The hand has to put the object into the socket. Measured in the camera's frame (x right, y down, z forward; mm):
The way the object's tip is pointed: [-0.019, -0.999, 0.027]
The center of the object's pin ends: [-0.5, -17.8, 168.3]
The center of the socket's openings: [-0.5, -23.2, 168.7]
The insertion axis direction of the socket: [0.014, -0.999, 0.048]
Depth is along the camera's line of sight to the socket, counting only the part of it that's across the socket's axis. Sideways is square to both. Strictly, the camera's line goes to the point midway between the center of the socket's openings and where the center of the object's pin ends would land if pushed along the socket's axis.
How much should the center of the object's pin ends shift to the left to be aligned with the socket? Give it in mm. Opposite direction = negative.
0.0
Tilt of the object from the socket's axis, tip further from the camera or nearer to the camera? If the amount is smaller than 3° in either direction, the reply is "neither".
neither
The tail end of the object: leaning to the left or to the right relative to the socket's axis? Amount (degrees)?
1.9° right
